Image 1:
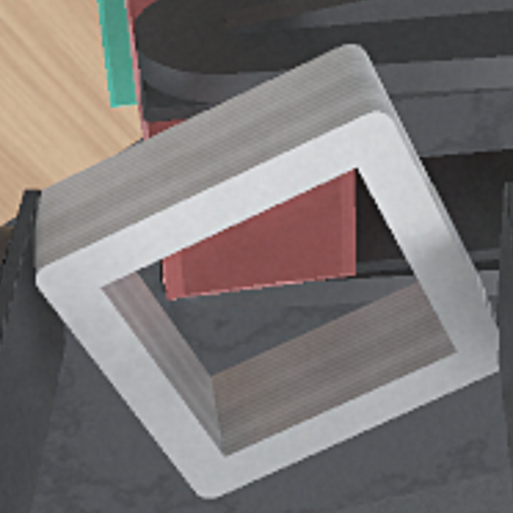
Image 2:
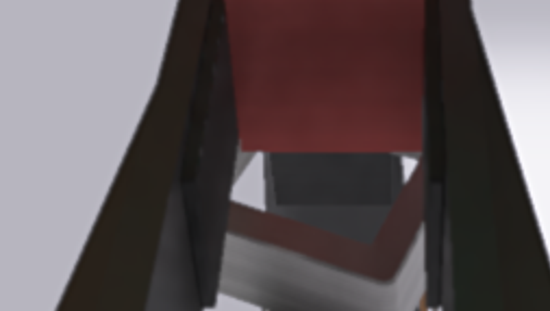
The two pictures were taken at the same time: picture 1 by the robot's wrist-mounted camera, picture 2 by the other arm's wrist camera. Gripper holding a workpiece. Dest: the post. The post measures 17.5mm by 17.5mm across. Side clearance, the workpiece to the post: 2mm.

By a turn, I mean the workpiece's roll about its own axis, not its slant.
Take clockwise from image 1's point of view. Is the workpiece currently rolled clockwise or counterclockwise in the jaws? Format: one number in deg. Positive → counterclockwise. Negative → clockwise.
23

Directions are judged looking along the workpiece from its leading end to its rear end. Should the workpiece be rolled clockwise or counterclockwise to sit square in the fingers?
Counterclockwise

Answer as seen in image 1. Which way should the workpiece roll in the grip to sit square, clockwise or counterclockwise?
Clockwise

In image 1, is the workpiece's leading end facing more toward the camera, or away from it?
Away

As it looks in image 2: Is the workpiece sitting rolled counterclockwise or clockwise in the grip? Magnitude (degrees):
Clockwise, 23 degrees
